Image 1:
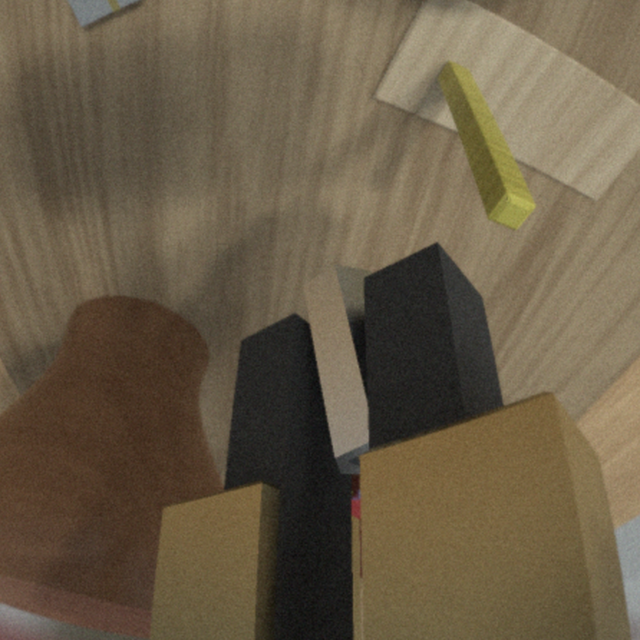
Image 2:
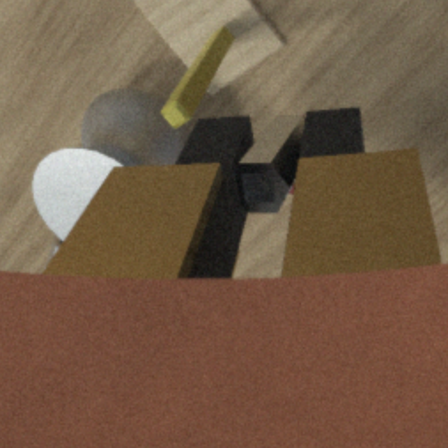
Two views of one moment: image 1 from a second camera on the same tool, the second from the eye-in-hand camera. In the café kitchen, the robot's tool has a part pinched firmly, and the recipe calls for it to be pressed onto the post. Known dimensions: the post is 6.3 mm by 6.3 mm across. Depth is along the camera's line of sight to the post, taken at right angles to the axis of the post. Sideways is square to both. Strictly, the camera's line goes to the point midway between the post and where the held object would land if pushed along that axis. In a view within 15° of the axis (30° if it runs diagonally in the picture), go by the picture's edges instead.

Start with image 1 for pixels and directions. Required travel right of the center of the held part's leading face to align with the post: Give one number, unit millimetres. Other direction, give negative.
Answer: +31.3

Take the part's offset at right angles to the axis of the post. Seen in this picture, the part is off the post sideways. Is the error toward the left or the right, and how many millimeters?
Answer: Toward the left, 31.3 mm

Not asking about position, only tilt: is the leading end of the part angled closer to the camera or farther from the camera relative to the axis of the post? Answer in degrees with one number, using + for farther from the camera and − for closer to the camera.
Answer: -6

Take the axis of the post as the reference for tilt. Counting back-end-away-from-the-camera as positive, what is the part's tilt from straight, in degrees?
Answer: 6 degrees

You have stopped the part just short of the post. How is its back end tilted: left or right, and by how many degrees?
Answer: Right, 9°

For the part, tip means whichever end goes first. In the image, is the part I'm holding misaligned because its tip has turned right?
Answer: No

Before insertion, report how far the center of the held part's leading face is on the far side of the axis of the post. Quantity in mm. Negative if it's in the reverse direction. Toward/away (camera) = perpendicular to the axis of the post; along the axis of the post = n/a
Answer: +7.7

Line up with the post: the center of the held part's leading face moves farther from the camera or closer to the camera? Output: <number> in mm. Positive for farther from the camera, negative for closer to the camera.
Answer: -7.7

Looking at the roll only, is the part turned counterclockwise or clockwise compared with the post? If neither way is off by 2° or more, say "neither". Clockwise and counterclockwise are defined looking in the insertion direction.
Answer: clockwise

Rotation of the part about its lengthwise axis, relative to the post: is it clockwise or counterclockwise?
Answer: clockwise

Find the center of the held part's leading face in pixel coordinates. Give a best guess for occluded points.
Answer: (339, 289)

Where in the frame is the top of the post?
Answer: (513, 215)

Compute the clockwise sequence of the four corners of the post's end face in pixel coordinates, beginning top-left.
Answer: (509, 198), (534, 210), (516, 231), (492, 221)

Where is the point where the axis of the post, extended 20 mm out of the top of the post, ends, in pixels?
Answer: (544, 303)

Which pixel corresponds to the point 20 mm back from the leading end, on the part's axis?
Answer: (362, 386)

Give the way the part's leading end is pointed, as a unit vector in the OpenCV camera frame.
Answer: [-0.19, -0.81, 0.56]

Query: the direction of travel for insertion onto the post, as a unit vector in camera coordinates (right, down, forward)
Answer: [-0.01, -0.79, 0.62]

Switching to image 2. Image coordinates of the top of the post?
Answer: (174, 116)

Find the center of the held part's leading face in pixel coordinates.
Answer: (293, 136)

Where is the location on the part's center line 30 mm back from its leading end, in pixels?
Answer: (260, 184)

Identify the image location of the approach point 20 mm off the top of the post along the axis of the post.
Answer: (152, 154)

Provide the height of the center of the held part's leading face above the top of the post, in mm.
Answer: 3.4 mm

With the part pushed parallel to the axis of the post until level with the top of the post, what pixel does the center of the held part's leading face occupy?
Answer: (294, 129)

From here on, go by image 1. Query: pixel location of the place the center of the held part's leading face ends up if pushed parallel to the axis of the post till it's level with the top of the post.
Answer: (339, 275)
